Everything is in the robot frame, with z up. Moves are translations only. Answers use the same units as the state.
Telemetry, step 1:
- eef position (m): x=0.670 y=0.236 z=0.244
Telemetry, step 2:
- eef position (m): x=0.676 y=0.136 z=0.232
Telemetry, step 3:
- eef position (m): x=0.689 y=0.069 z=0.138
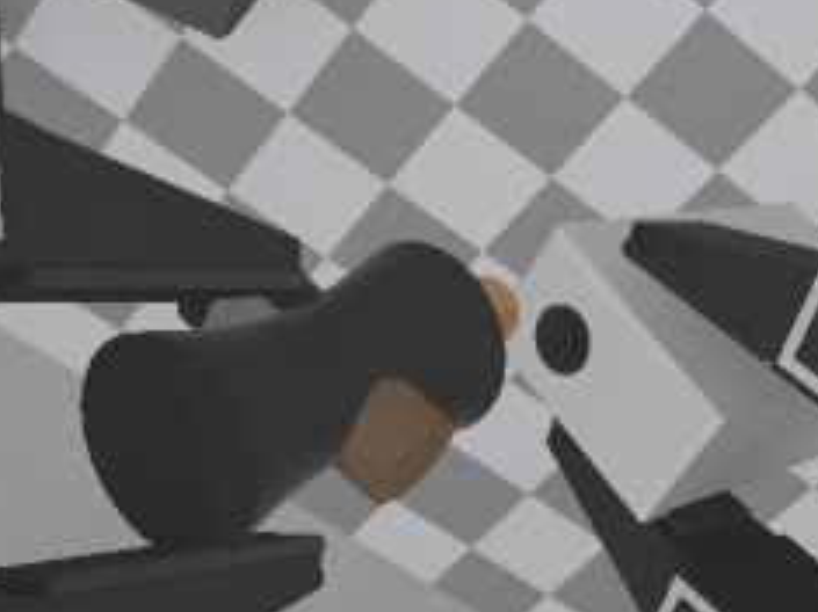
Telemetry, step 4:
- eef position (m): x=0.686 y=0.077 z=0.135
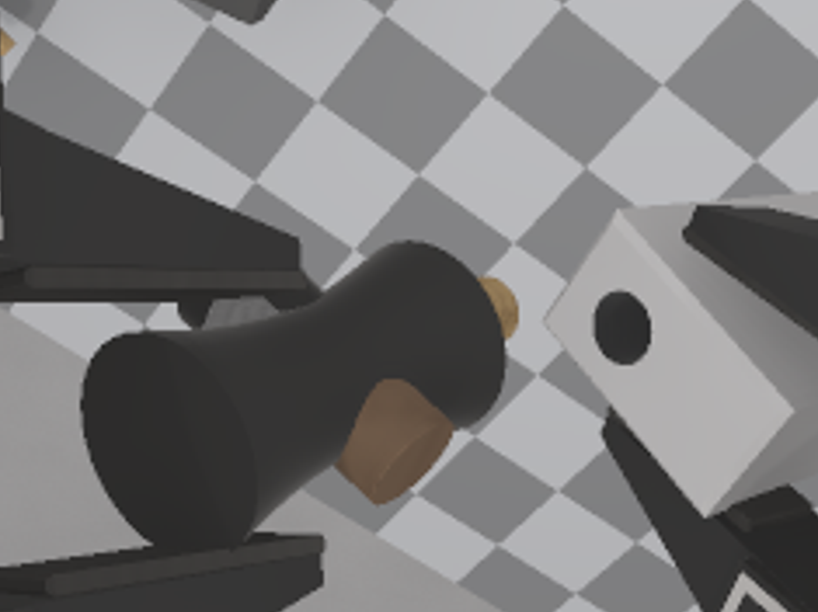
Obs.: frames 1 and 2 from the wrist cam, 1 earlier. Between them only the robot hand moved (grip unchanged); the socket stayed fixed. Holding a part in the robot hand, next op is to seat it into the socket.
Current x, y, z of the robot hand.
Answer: x=0.686 y=0.077 z=0.135

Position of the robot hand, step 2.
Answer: x=0.676 y=0.136 z=0.232
